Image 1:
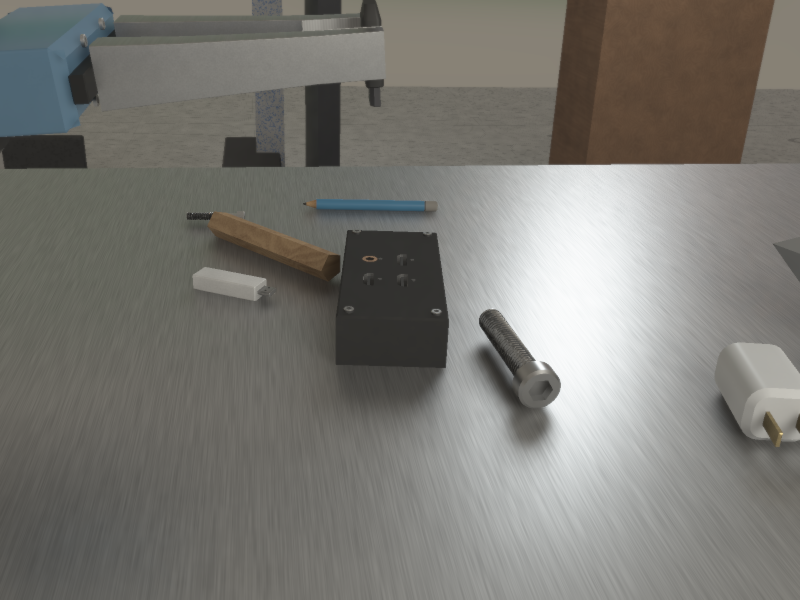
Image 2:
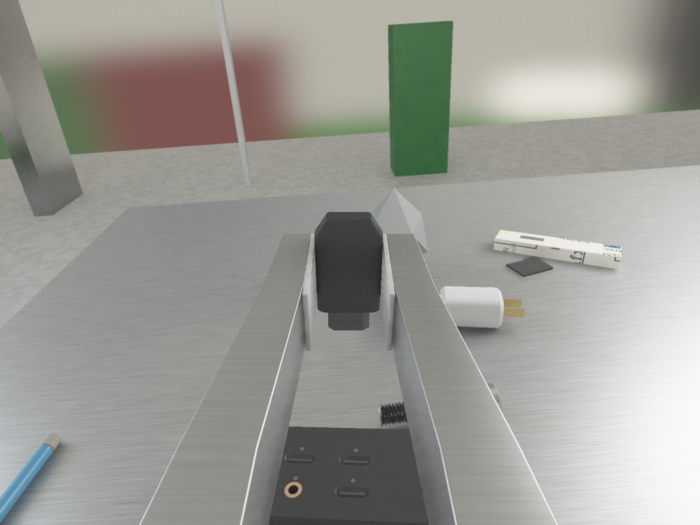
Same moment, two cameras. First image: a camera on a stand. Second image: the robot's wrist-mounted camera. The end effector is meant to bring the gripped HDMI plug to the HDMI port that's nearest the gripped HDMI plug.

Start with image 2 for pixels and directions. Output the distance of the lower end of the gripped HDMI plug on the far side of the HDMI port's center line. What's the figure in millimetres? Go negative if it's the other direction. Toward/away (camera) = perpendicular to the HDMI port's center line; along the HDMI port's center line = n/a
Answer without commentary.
0.1

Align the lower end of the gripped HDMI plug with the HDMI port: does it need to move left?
Yes

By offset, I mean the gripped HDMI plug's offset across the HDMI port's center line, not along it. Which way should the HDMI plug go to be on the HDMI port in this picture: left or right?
left

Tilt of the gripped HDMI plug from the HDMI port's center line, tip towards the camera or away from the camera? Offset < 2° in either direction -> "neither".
Away

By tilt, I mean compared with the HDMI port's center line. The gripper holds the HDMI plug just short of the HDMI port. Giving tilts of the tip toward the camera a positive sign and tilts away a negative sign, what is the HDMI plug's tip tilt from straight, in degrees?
-5°

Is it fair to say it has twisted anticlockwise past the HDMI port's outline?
Yes

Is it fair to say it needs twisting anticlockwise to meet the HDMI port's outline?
No

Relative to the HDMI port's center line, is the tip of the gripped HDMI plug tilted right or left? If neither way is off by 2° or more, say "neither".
Left

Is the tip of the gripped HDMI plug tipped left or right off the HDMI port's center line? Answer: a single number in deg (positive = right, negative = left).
-3
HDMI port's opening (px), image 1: (368,279)
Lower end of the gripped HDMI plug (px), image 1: (374,102)
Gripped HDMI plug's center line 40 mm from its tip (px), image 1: (369,7)
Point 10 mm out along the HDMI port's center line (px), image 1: (369,259)
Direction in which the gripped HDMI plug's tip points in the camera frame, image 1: [0.04, 0.88, 0.48]
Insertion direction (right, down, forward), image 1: [-0.04, 0.91, 0.42]
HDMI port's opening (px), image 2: (352,492)
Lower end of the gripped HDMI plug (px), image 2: (348,326)
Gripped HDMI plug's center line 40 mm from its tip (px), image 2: (348,222)
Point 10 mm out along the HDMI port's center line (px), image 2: (350,476)
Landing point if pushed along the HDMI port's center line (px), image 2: (360,491)
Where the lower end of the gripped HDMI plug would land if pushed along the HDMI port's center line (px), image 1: (369,282)

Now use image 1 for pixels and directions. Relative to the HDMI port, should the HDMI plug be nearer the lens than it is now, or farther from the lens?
Farther

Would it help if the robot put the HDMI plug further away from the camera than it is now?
Yes
